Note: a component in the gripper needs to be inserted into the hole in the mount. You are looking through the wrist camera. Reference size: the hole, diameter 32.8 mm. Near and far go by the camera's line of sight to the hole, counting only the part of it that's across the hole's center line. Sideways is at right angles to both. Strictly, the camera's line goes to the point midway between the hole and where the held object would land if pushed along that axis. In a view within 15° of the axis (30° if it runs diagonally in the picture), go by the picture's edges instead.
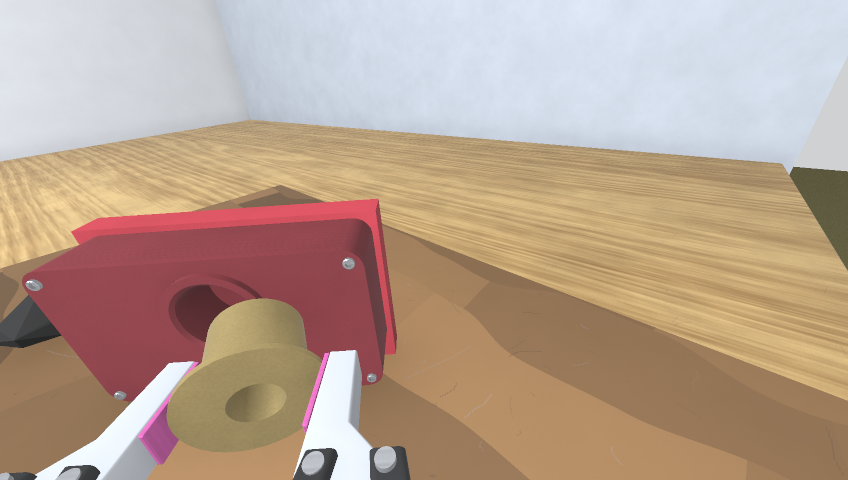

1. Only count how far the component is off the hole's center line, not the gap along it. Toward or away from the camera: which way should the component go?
Away from the camera
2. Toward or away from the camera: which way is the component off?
Toward the camera
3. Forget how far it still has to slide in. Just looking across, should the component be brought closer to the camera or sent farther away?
farther away
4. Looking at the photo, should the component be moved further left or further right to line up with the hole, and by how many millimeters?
Further left, 15.1 mm
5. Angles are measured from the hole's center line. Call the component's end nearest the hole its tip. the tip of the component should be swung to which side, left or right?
right
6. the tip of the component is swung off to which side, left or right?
left
